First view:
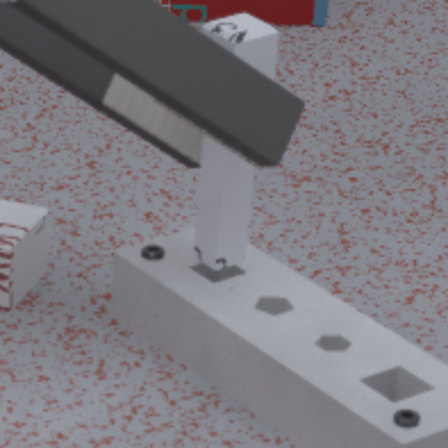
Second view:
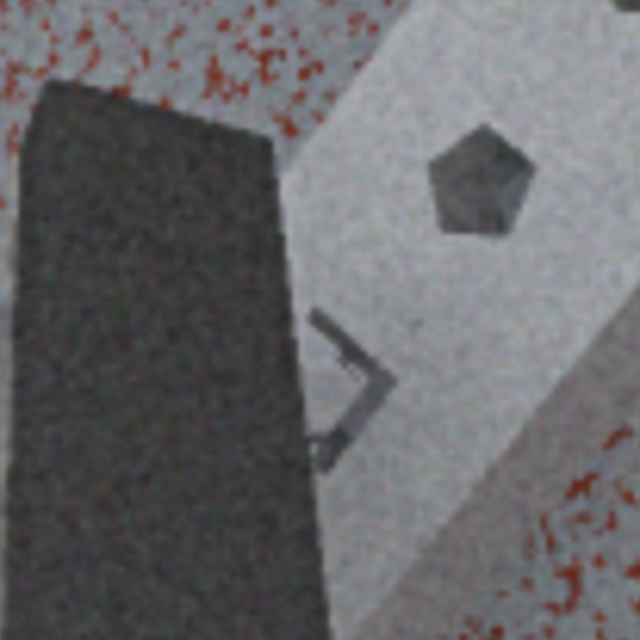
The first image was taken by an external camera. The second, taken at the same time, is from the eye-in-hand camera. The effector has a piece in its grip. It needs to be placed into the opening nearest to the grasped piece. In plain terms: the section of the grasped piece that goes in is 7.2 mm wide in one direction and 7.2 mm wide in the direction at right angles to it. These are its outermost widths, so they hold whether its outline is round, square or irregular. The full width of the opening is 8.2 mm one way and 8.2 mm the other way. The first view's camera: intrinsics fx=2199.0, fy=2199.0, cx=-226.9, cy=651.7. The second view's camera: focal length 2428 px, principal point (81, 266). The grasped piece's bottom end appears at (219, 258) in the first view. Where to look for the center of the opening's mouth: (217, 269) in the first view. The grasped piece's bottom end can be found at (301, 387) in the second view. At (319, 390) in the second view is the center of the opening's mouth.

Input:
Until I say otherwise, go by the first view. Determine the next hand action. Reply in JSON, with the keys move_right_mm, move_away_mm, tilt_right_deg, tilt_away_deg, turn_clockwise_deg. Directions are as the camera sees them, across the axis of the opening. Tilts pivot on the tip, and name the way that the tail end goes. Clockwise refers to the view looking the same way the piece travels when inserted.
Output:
{"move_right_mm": -0.1, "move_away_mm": 0.0, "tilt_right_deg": 0, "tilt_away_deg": 0, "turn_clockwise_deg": 0}
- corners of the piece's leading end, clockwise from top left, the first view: (193, 256), (222, 247), (245, 261), (215, 270)
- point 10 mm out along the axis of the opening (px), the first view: (221, 223)
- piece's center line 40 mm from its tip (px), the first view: (236, 64)
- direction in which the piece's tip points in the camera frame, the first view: [0.04, 0.80, 0.60]
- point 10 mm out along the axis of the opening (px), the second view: (244, 378)
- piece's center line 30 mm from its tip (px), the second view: (42, 345)
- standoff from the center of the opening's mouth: 0.23 cm
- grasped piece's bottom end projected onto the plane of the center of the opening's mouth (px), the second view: (318, 389)
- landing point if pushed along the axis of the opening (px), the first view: (218, 269)
